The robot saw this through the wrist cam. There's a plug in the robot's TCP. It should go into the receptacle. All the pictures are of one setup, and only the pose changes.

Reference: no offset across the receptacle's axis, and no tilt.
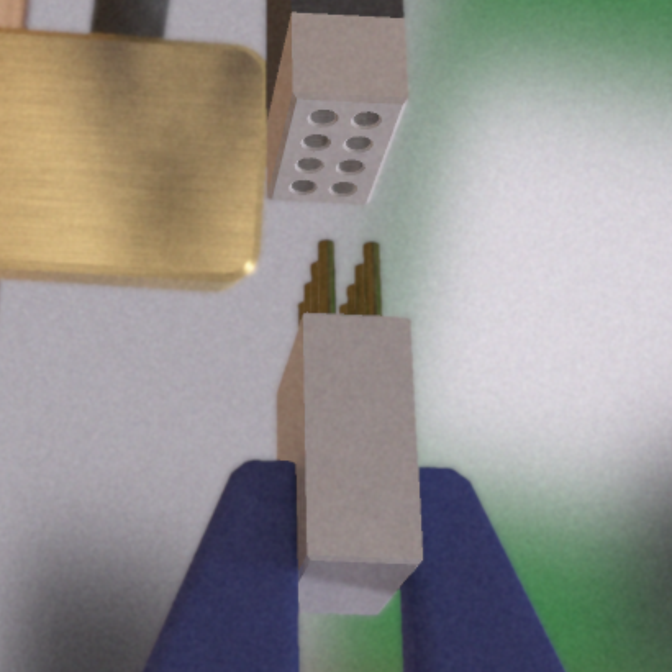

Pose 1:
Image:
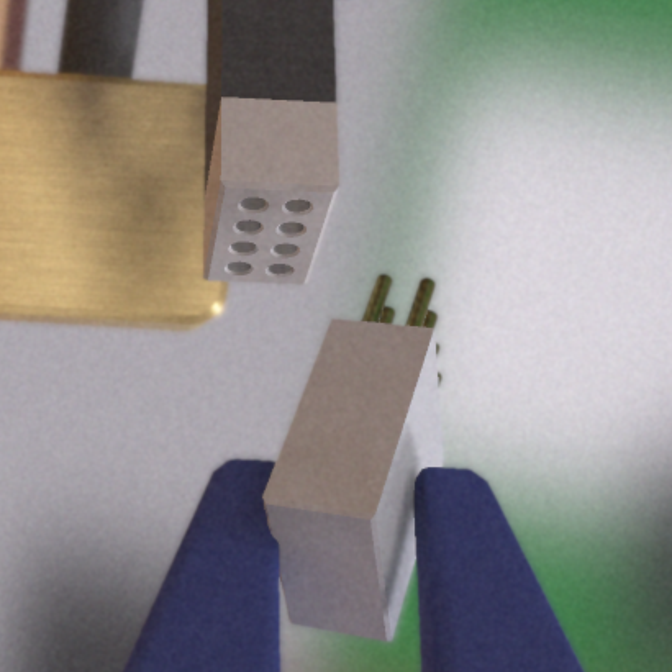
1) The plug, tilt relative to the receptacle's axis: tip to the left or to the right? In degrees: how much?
15.9° right

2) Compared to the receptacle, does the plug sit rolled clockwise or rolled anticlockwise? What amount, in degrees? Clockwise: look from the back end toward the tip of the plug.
18.2° anticlockwise

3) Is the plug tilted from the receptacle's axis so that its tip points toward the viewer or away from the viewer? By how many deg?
20.0° away

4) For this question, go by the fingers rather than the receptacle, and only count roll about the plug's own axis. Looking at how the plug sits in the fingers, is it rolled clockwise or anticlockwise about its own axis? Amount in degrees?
15.3° anticlockwise

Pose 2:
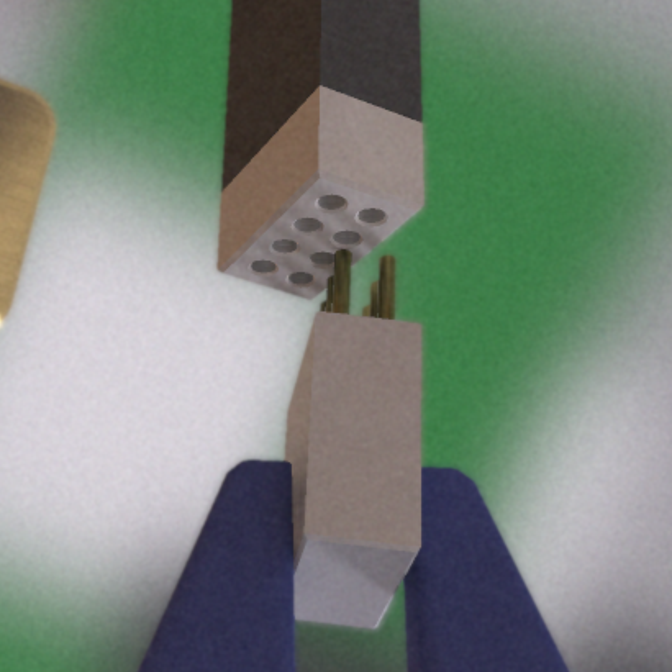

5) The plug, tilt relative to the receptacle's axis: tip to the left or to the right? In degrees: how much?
1.5° right

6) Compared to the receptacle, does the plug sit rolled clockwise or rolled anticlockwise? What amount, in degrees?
21.7° anticlockwise

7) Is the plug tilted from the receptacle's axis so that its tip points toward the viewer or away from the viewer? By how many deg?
4.6° away

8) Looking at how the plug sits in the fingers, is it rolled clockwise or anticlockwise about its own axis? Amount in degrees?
0.4° clockwise

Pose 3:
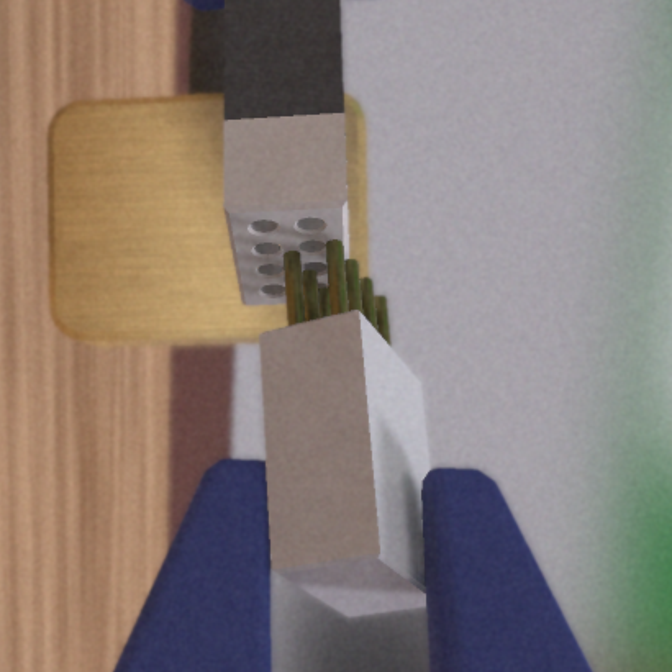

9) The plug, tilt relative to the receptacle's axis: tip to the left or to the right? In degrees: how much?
2.7° left

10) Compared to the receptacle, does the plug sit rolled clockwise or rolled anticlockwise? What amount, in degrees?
19.1° anticlockwise

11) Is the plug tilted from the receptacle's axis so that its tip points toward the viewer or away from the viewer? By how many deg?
0.0°

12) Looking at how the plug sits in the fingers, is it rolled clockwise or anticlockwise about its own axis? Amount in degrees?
30.4° anticlockwise

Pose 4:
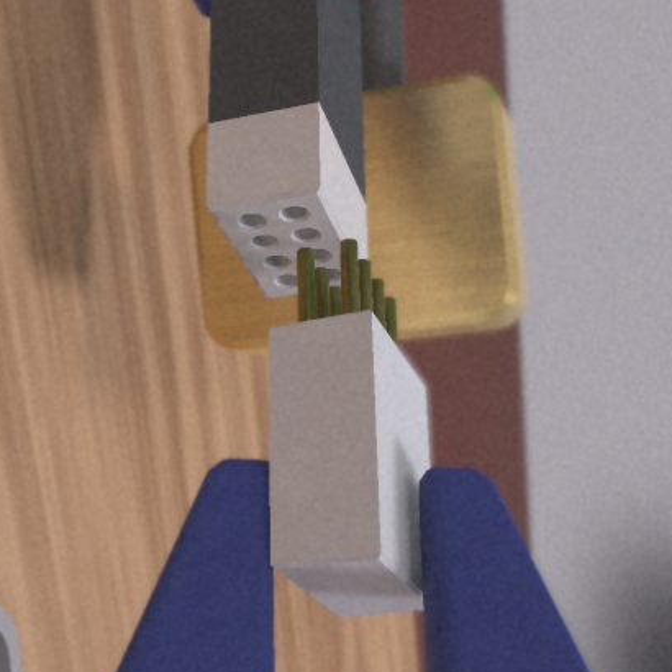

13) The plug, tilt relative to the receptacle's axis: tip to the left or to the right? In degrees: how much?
0.3° left

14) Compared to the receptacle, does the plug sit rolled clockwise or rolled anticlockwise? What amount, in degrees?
4.2° anticlockwise

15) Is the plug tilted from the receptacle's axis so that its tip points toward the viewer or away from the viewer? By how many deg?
0.5° toward

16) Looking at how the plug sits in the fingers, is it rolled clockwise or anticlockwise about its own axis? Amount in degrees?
28.1° anticlockwise

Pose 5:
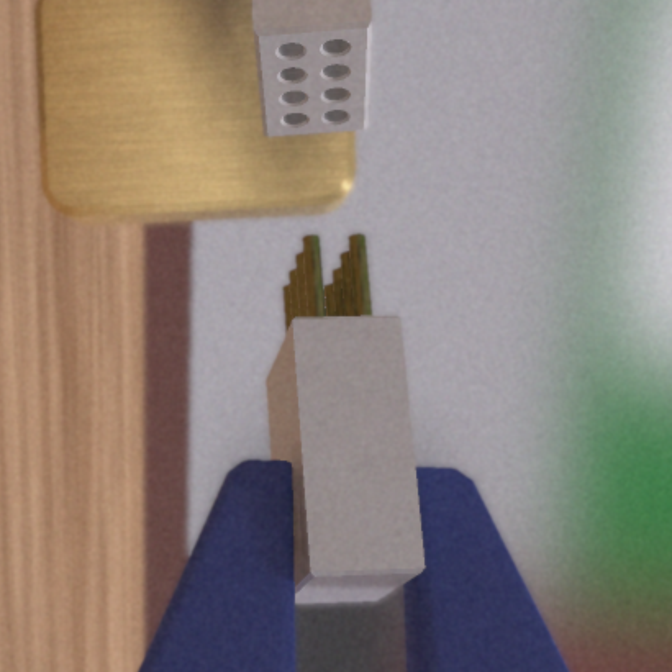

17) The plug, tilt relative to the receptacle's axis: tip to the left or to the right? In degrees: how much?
1.5° left

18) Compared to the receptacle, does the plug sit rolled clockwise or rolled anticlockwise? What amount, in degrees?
10.0° clockwise

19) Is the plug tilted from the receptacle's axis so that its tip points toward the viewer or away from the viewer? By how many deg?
3.9° toward

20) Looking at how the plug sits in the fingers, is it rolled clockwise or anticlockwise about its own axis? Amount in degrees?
0.2° clockwise

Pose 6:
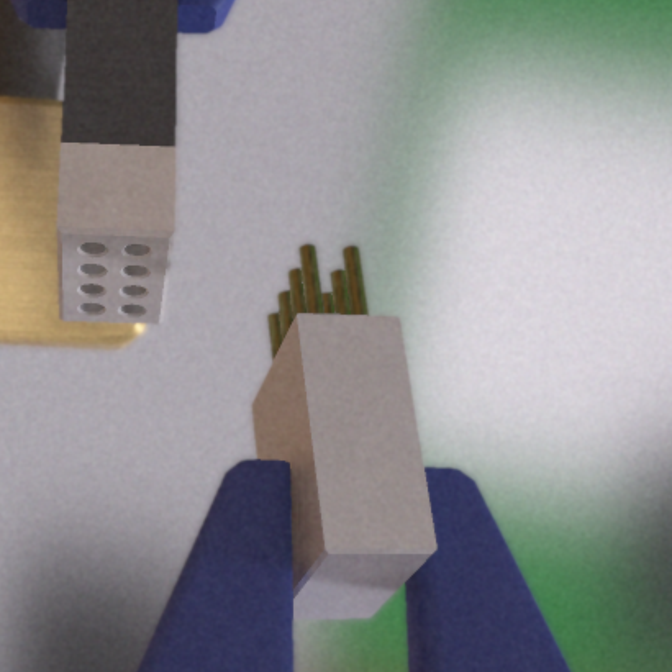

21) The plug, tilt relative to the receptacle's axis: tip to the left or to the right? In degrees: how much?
4.5° left

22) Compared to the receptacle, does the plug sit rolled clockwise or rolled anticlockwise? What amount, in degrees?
6.5° clockwise

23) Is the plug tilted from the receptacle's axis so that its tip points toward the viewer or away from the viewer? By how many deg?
3.5° away

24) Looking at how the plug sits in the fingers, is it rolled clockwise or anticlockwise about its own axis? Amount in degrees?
6.3° clockwise

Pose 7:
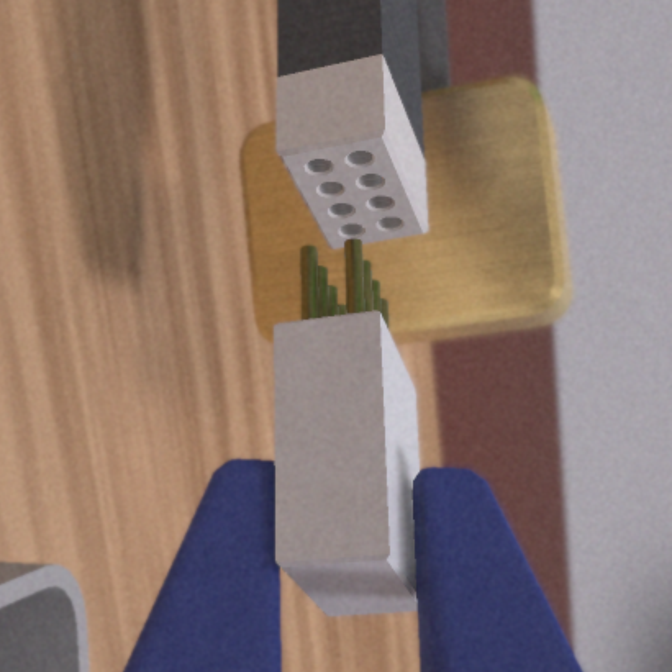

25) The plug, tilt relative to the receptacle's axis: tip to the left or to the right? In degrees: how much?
0.5° left

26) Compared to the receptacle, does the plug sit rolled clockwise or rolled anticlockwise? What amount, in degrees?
2.7° clockwise

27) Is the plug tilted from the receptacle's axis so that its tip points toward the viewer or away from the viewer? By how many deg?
2.6° toward

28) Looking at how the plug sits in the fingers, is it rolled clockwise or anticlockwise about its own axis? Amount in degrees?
22.6° anticlockwise
